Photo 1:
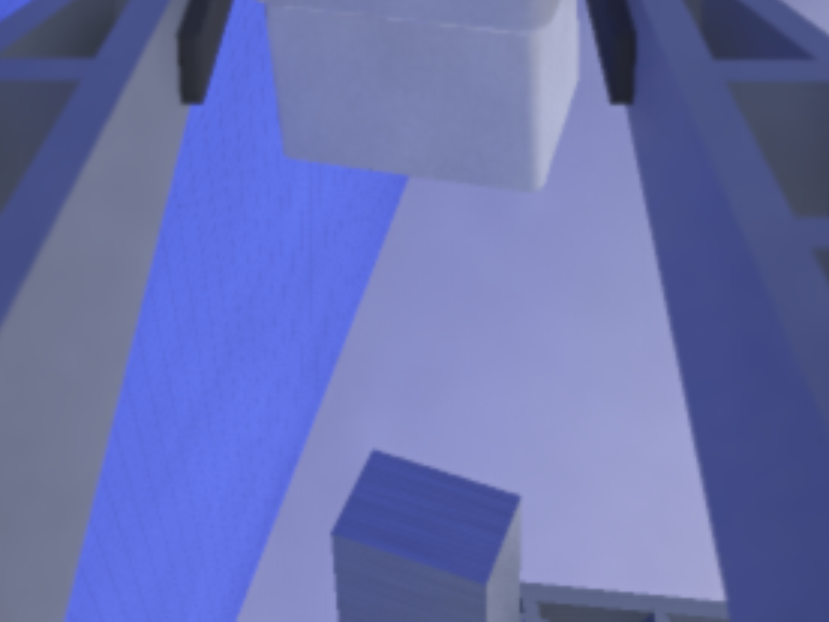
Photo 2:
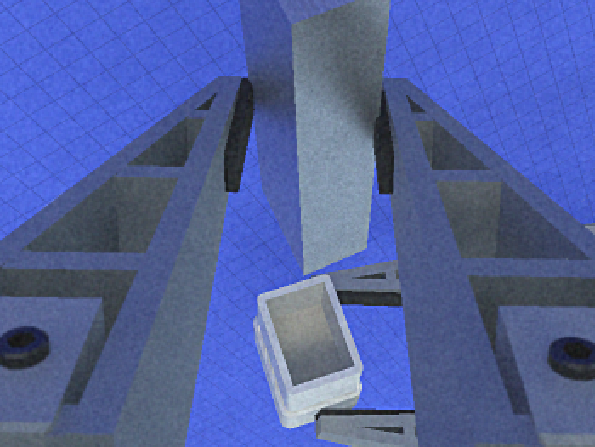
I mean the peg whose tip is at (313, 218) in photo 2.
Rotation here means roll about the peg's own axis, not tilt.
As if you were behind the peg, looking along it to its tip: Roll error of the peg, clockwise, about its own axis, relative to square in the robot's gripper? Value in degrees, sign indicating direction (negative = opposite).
-26
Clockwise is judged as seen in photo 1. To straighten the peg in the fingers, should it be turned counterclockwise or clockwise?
Counterclockwise
